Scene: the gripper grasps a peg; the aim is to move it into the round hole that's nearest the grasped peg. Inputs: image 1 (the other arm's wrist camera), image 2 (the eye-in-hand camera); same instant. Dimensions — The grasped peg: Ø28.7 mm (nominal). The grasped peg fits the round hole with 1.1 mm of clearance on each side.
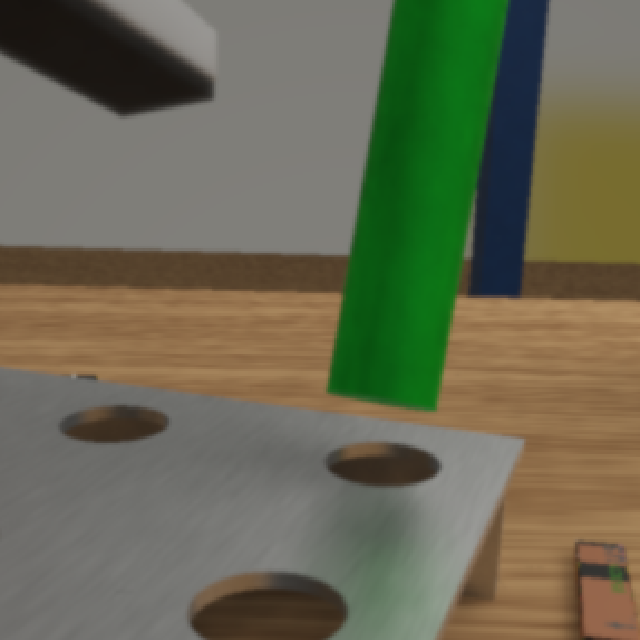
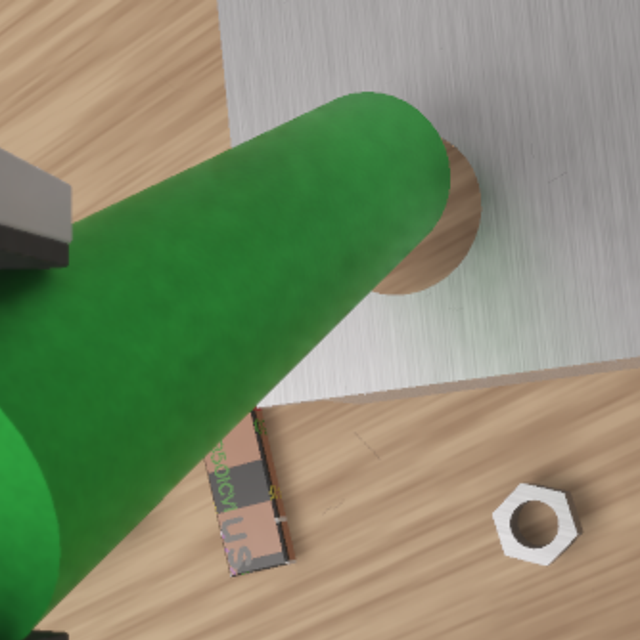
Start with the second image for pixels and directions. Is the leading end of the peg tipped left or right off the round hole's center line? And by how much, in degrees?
1 degree left
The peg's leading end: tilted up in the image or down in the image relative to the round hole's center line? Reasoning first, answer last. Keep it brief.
Leading end at (368, 177)
50 mm back along its center line: (265, 250)
If it were straight, that would be at (247, 100)
The difference has a component of 144.3 px down in the image
At about 7.32 px/mm, that's 144.3 / 7.32 = 19.7 mm
Its tail end leans asin(19.7 / 50) = 23° that way, so its leading end points up in the image
Answer: Up
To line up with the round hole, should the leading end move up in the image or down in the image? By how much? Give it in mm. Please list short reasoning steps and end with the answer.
Leading end at (368, 177), round hole at (399, 212)
Gap along the axis ≈ 18.0 mm
Pushed straight in, it lands at (399, 197)
Its miss has a component of 15.4 px up in the image
Scale that way ≈ 5.34 px/mm
Offset = 15.4 / 5.34 = 2.9 mm
Answer: 2.9 mm down
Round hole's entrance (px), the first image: (382, 463)
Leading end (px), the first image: (381, 401)
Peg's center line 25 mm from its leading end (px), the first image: (398, 304)
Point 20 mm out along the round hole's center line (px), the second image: (364, 191)
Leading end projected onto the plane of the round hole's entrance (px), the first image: (378, 466)
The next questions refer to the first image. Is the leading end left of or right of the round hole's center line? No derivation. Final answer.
Left
